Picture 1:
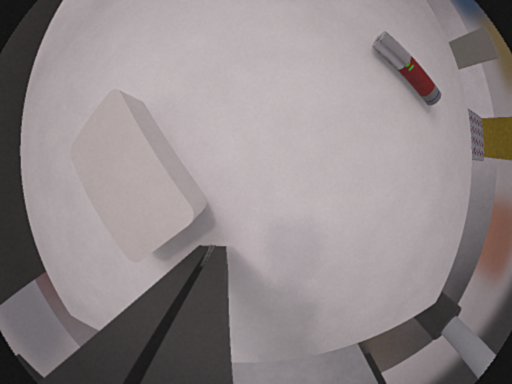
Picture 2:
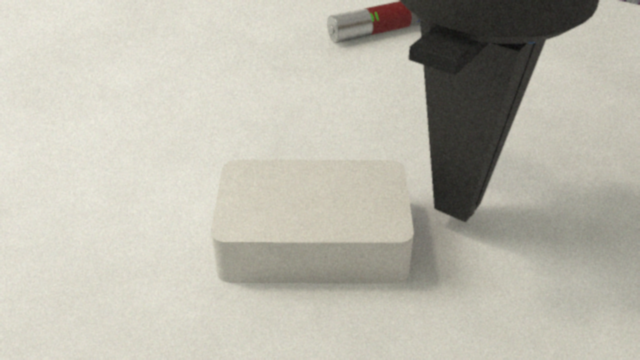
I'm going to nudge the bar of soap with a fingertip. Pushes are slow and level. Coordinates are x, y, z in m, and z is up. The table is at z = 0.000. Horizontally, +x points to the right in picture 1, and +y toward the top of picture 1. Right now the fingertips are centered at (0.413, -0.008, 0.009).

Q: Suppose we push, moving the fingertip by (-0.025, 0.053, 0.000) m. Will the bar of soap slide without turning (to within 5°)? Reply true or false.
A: false
